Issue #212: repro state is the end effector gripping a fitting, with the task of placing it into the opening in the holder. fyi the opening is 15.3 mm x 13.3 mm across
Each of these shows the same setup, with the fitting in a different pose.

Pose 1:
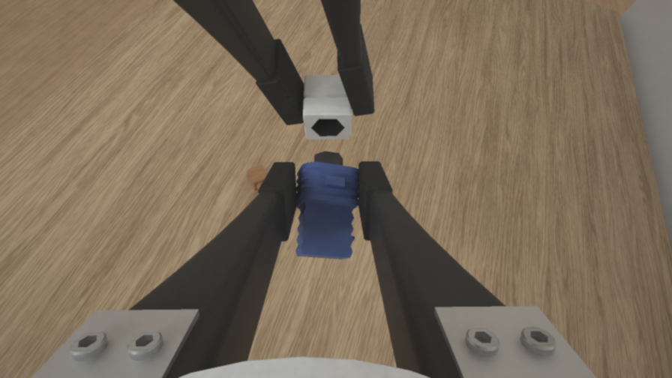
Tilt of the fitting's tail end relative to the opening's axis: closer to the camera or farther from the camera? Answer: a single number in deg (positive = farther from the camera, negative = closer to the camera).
10
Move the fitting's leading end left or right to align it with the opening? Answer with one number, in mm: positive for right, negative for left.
-1
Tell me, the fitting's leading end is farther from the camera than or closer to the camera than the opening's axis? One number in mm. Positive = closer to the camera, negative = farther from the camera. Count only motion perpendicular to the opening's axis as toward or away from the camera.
-4
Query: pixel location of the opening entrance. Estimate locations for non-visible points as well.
[327, 127]
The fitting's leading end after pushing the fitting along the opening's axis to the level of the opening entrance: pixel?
[329, 133]

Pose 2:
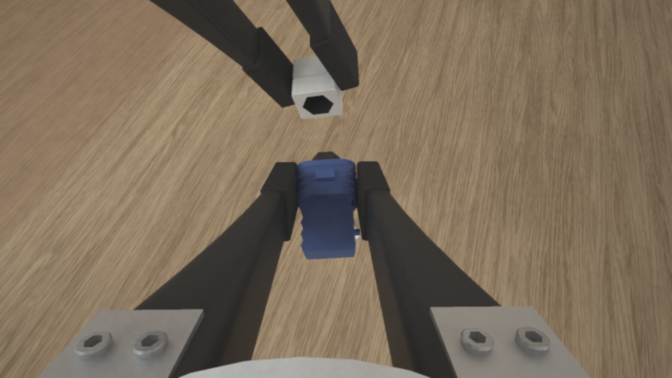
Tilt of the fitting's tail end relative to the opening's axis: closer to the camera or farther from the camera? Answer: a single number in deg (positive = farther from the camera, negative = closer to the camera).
0
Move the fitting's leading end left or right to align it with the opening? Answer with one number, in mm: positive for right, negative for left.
-4
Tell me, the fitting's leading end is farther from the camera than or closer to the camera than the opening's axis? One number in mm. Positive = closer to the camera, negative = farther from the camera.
-3
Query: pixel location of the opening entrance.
[317, 105]
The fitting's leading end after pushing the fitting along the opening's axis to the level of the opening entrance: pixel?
[326, 109]

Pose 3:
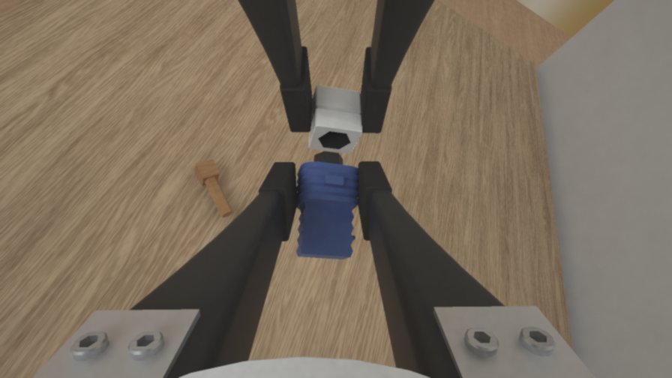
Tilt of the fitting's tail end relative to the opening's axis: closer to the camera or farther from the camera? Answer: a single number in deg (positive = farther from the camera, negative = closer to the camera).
9
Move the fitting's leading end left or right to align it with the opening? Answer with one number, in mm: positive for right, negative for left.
3
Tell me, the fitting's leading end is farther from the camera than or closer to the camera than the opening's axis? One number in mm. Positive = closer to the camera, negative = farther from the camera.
-1
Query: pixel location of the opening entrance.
[334, 140]
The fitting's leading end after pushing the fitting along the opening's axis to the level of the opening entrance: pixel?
[328, 142]

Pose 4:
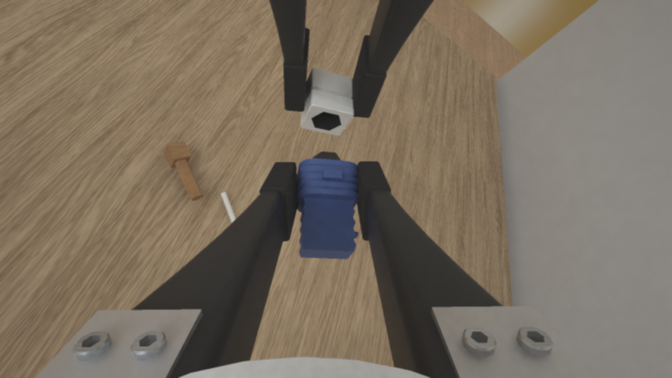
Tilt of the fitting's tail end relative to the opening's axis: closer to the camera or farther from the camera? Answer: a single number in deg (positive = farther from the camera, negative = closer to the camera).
0
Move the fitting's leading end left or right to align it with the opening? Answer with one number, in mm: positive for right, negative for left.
0
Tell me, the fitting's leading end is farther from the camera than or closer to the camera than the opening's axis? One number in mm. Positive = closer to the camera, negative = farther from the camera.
1
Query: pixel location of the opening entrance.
[326, 121]
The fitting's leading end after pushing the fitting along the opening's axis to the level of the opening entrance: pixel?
[327, 120]

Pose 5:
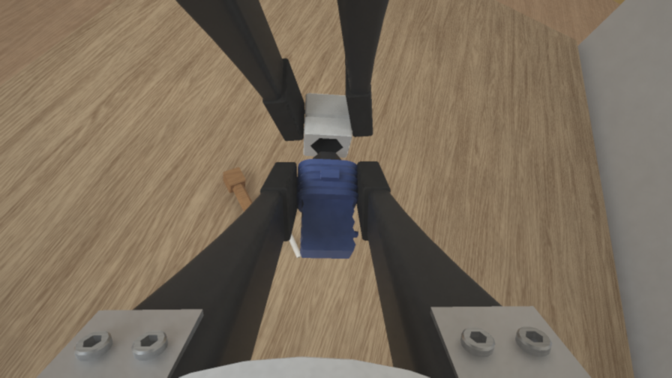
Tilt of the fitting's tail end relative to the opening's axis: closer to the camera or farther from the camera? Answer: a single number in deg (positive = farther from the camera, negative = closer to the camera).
0
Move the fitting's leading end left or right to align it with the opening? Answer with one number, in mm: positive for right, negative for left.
0
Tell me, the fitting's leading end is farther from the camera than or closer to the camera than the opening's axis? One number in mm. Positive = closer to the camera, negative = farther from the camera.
0
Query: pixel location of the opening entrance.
[326, 146]
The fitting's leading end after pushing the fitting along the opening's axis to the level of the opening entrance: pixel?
[327, 146]

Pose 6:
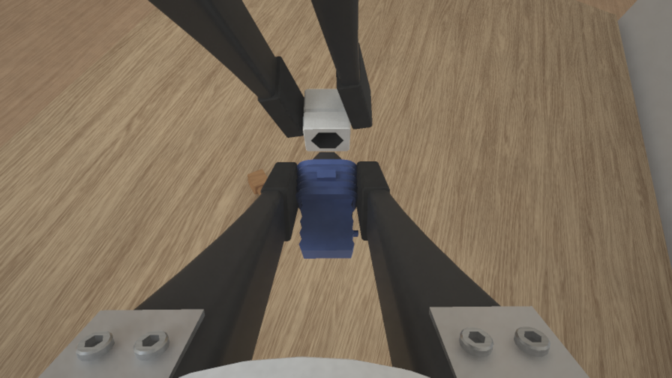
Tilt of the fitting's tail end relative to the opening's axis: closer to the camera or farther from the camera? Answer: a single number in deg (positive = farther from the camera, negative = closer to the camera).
0
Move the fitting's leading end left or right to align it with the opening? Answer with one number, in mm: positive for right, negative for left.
0
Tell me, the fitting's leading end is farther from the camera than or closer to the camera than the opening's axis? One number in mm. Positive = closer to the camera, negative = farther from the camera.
0
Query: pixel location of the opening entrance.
[327, 140]
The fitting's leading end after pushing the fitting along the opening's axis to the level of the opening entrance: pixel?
[327, 140]

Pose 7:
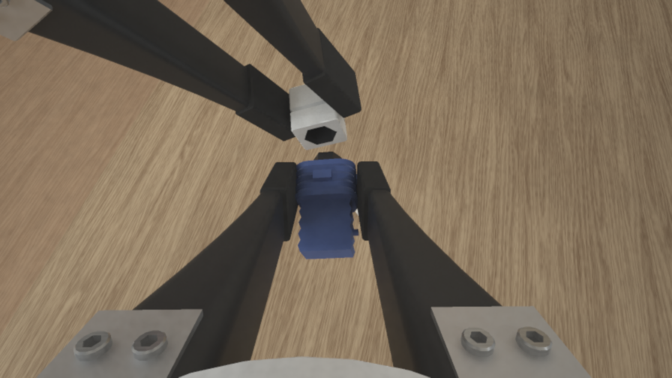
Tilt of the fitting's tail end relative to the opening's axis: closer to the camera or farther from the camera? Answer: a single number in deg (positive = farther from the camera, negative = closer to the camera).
-2
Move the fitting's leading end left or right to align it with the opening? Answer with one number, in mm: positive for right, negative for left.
-2
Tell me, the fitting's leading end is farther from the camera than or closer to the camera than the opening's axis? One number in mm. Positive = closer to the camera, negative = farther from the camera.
-6
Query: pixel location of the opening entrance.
[320, 135]
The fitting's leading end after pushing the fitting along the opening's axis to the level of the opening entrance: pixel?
[325, 141]

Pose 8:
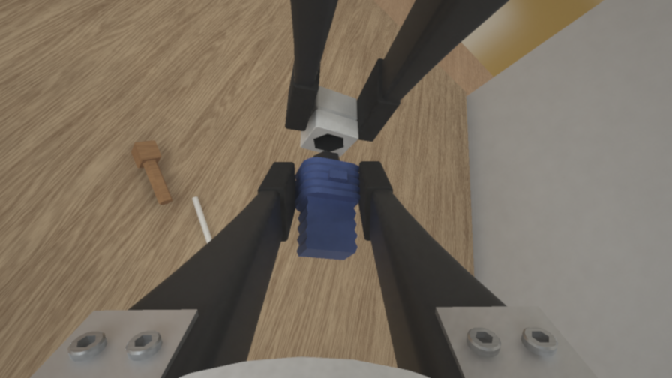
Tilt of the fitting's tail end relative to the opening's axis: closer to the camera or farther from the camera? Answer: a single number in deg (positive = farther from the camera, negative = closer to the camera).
0
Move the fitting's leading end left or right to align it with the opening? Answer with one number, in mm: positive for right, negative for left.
1
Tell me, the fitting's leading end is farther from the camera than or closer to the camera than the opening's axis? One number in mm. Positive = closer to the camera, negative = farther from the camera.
-2
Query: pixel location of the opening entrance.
[328, 143]
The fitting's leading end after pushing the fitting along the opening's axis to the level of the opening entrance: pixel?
[326, 146]
